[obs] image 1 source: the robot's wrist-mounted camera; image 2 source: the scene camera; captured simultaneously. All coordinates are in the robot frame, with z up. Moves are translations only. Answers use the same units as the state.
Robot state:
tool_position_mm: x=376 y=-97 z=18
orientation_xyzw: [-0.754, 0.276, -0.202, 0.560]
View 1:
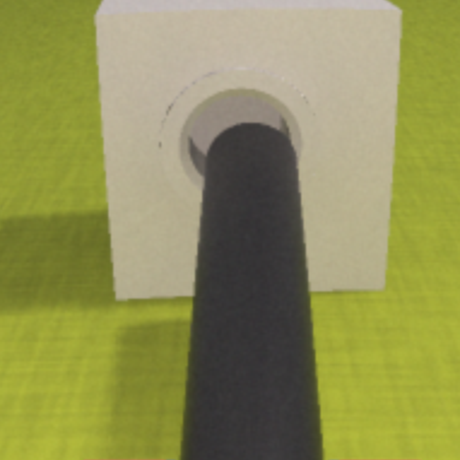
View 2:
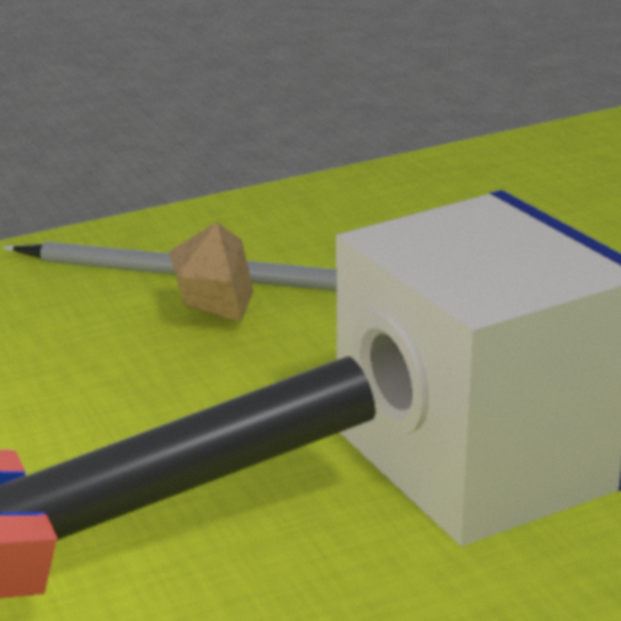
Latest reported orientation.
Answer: [-0.754, 0.276, -0.202, 0.560]
